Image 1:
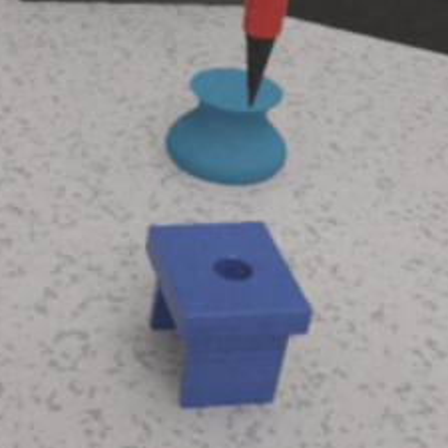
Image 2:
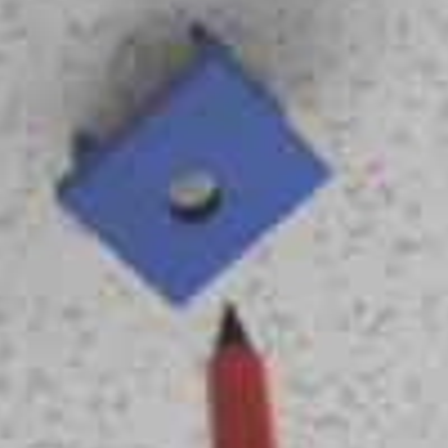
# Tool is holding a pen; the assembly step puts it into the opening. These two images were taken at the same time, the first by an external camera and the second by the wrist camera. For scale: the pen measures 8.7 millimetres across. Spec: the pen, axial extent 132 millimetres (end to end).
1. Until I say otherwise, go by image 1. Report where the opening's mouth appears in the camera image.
(232, 268)

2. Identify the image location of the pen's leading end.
(250, 107)

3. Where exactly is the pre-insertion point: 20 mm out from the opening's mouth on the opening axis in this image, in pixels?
(246, 200)

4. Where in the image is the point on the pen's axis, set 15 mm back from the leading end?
(259, 48)

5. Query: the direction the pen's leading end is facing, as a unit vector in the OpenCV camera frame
[-0.02, 0.77, 0.64]

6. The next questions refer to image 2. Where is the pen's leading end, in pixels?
(228, 301)

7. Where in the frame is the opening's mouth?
(194, 199)

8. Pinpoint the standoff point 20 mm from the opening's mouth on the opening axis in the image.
(208, 250)

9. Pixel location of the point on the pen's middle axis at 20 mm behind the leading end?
(235, 371)

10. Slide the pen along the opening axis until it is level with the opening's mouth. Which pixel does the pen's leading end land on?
(193, 181)

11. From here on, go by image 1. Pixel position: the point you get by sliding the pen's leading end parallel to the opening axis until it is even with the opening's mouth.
(220, 263)

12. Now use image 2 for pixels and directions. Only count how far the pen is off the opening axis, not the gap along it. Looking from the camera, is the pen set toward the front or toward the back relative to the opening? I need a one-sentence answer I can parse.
It is set toward the front.

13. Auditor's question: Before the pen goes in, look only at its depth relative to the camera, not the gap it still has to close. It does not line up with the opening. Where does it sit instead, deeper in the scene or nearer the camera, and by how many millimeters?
Nearer the camera, 3 mm

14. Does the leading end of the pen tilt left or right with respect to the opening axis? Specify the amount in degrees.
5.0 degrees right

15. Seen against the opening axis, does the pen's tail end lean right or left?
left

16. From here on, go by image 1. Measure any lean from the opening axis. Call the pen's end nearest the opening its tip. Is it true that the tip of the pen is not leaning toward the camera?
Yes
